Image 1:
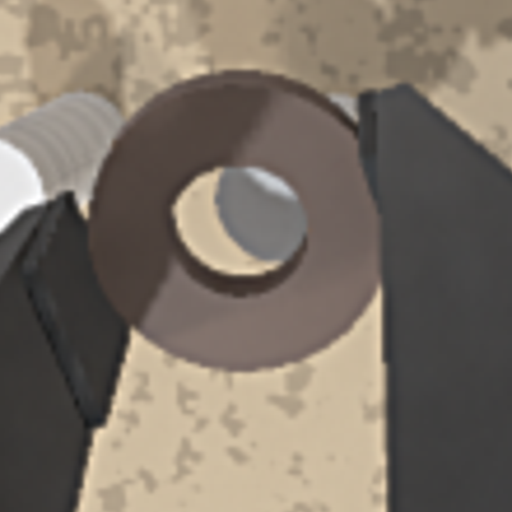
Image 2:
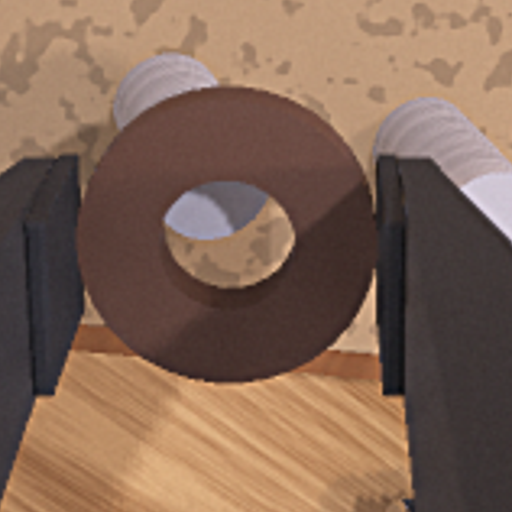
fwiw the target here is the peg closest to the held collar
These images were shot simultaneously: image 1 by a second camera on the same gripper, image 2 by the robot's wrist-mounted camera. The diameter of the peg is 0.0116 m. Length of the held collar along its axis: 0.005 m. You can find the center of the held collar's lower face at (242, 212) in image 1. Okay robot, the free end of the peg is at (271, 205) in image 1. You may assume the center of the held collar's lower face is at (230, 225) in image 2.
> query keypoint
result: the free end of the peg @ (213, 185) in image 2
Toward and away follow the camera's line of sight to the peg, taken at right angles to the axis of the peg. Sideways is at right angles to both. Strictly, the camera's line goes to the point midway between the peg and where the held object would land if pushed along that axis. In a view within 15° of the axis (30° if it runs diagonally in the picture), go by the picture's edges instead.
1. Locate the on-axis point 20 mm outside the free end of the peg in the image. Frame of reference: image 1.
(188, 273)
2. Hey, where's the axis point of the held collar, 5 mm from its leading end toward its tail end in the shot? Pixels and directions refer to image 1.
(239, 231)
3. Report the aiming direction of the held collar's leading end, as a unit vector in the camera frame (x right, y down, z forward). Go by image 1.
[0.00, -0.29, 0.96]
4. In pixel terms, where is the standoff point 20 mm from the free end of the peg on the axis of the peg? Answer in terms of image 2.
(267, 282)
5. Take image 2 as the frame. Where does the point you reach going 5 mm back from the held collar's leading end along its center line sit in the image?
(227, 244)
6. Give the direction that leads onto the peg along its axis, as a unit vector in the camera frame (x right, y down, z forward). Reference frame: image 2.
[-0.29, -0.39, 0.87]
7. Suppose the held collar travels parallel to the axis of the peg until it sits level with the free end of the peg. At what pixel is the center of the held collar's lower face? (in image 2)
(214, 197)
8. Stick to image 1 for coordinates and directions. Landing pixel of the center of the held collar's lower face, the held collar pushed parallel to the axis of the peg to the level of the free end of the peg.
(266, 192)
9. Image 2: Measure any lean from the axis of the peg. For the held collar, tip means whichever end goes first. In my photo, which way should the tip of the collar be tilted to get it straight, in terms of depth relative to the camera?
Toward the camera
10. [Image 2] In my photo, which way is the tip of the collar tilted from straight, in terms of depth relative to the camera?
Away from the camera
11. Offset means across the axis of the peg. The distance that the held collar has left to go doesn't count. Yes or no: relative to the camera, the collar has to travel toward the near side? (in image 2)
Yes
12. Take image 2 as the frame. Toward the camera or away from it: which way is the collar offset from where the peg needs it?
Away
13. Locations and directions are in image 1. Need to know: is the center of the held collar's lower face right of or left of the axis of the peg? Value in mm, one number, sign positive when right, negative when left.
-0.5
